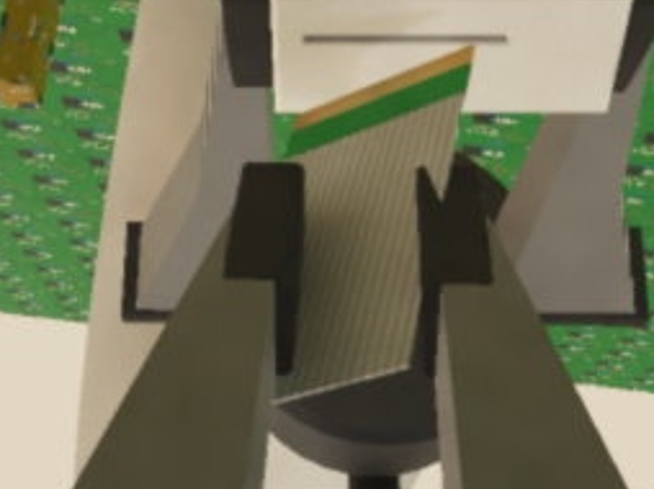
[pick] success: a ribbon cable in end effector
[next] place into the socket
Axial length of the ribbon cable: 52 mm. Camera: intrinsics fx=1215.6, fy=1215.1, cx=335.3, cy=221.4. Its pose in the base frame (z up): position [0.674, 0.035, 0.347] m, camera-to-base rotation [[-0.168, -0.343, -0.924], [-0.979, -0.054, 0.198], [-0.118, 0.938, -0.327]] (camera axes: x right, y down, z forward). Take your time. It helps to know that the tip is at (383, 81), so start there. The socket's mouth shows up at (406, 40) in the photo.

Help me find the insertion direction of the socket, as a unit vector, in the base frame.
[-0.37, 0.18, -0.91]

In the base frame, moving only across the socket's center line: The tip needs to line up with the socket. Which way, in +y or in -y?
-y

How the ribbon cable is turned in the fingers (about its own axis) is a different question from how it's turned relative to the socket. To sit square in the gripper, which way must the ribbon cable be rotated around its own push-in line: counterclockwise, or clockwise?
It must be rotated clockwise, by 32 degrees.

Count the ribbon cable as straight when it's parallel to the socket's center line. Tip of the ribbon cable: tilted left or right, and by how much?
Right by 11°

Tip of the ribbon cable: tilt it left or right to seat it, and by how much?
Left by 11°

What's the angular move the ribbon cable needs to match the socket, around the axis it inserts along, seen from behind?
33 degrees clockwise

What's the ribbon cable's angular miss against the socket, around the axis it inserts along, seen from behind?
33 degrees counterclockwise

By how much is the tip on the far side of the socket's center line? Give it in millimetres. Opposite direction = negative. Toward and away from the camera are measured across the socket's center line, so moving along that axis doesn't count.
0

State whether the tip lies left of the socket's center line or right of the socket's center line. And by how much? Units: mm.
Left, 3 mm

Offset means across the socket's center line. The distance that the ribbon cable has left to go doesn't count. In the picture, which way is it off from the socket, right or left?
left

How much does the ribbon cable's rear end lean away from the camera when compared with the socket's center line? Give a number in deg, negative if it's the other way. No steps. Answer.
-7

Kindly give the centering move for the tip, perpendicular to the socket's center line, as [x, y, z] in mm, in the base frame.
[0.0, -3.2, -0.6]

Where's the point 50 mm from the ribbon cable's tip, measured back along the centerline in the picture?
(294, 381)

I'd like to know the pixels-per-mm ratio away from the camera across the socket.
6.1

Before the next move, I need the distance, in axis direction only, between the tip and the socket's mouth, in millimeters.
7 mm

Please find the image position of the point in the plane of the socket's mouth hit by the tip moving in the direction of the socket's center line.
(382, 43)

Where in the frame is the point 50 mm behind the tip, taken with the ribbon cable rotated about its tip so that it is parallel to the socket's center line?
(398, 423)

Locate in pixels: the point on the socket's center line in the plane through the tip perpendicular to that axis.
(409, 78)
